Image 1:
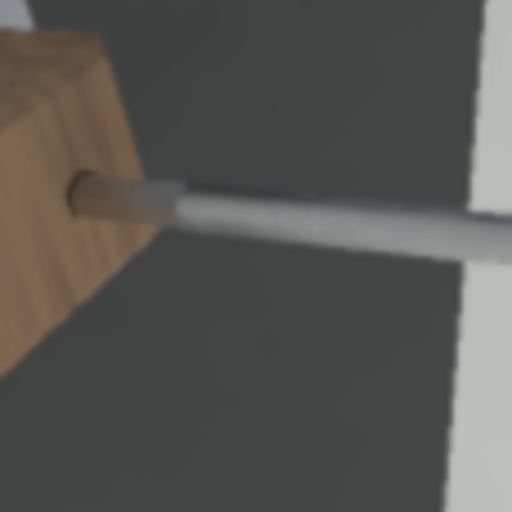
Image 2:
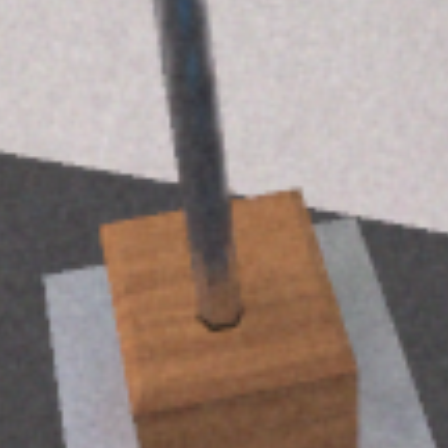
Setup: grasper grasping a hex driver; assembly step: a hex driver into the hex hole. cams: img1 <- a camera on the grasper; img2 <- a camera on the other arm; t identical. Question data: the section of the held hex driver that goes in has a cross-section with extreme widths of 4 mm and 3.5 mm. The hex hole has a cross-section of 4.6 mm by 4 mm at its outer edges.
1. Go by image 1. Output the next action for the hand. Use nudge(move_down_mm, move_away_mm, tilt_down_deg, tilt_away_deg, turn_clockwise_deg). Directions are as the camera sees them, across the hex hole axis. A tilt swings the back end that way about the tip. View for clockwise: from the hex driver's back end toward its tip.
nudge(-0.1, 0.2, 0, 0, 0)
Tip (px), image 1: (84, 195)
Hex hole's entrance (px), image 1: (84, 194)
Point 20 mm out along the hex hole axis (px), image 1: (303, 216)
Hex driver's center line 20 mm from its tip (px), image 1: (303, 218)
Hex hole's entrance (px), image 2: (220, 313)
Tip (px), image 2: (220, 310)
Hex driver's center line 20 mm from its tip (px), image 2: (199, 146)
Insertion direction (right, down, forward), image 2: [0.11, 0.68, 0.73]
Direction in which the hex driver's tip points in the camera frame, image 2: [0.11, 0.68, 0.72]
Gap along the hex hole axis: 0.2 mm
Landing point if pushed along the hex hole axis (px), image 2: (220, 311)
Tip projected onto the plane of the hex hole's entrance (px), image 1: (82, 195)
